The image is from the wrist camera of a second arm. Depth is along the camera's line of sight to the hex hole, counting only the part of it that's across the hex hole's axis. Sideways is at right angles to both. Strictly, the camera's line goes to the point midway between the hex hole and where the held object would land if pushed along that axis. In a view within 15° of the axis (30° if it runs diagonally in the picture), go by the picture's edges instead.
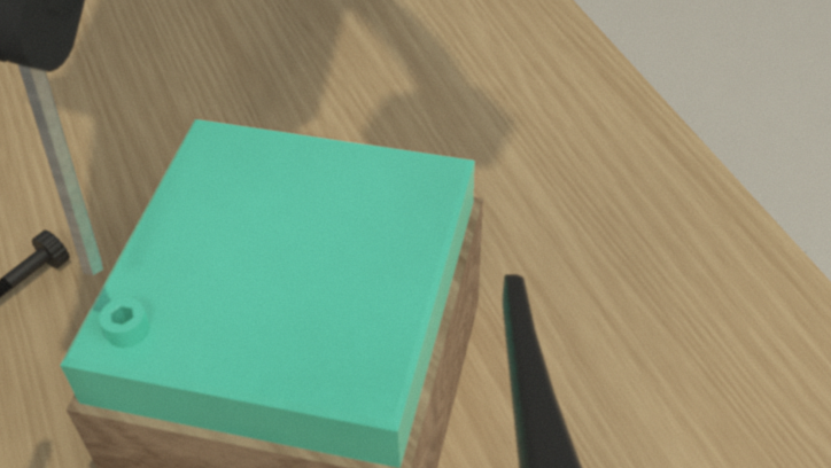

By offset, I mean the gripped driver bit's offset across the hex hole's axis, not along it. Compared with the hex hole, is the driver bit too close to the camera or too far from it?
Too far
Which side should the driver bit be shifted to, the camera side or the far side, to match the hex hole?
The camera side, 2.9 mm.
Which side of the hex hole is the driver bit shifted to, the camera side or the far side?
The far side, 2.9 mm.
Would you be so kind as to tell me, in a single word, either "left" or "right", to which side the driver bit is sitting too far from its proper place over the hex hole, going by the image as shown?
left
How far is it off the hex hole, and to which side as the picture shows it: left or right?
1.5 mm to the left
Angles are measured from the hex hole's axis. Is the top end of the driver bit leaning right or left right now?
Right
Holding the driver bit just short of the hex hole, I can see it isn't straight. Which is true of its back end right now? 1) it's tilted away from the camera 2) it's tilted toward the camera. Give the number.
1
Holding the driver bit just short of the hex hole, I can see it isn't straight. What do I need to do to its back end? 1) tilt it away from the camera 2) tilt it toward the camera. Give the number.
2
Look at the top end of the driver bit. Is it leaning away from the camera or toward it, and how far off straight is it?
Away from the camera, 6 degrees
